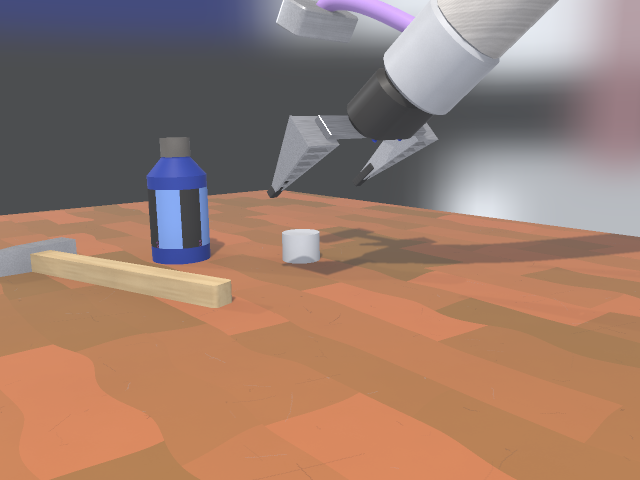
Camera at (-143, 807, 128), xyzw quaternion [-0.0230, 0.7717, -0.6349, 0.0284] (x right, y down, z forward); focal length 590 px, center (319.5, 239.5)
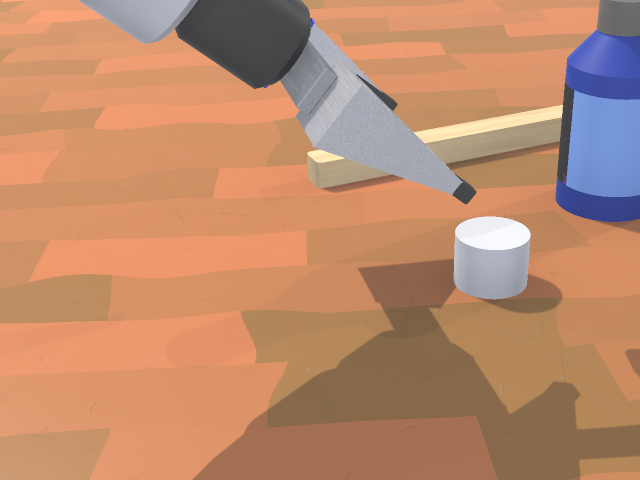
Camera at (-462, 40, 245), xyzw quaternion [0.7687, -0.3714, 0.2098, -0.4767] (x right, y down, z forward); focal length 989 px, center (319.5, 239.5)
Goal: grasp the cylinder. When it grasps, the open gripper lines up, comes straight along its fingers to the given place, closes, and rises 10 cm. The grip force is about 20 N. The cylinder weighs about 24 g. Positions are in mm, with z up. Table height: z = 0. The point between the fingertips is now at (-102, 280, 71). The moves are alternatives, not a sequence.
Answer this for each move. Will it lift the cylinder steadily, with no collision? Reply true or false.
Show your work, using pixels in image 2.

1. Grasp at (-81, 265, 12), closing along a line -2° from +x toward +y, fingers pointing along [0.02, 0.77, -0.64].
Open fingertips: (411, 291) and (527, 214)
Their height above the table: 12 mm
Way in: clear.
The fingers overlap it by 25 mm from their tips.
Width at the pads: 35 mm
Once gripped, the pads press on it head-on.
Weight: about 24 g
Center of mass: (491, 257)
The pads can hold that.
Answer: true

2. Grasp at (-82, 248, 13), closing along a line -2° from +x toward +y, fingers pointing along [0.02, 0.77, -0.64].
Open fingertips: (440, 303) and (554, 222)
Their height above the table: 13 mm
Way in: clear.
The fingers overlap it by 19 mm from their tips.
Width at the pads: 34 mm
Once gripped, the pads press on it about 15° from head-on.
Weight: about 24 g
Center of mass: (491, 257)
The pads can hold that.
Answer: true

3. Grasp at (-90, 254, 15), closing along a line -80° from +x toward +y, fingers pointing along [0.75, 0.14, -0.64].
Open fingertips: (385, 236) and (588, 280)
Their height above the table: 15 mm
Way in: clear.
The fingers overlap it by 16 mm from their tips.
Width at the pads: 34 mm
Once gripped, the pads press on it about 15° from head-on.
Weight: about 24 g
Center of mass: (491, 257)
The pads can hold that.
Answer: true

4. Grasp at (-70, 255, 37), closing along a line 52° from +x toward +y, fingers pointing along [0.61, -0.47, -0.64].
Open fingertips: (468, 163) and (550, 250)
Their height above the table: 37 mm
Way in: clear.
Between the pads: nothing. They close 11 mm to the side of it.
Answer: false

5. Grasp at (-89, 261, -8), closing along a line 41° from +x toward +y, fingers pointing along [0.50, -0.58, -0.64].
Open fingertips: (454, 246) and (487, 352)
Their height above the table: -8 mm
Way in: a finger hits the table at (427, 233).
Answer: false

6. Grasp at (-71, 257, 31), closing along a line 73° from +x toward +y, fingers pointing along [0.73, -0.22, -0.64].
Open fingertips: (431, 180) and (578, 254)
Their height above the table: 31 mm
Way in: clear.
Between the pads: nothing. They close 3 mm to the side of it.
Answer: false
